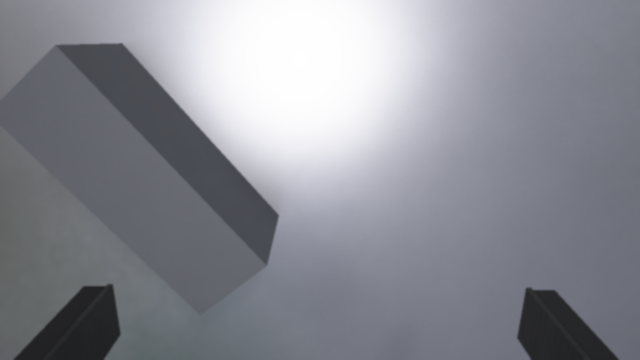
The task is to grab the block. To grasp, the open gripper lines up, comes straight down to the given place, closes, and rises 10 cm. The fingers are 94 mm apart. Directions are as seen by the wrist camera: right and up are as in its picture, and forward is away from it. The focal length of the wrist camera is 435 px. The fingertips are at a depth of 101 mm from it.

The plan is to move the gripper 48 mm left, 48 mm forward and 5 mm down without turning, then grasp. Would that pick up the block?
No.

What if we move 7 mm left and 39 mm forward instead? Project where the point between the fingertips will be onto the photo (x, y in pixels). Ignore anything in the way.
(299, 274)

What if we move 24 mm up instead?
(319, 208)

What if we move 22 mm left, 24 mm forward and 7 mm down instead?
(241, 310)

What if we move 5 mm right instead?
(341, 311)

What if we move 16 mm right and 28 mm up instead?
(386, 189)
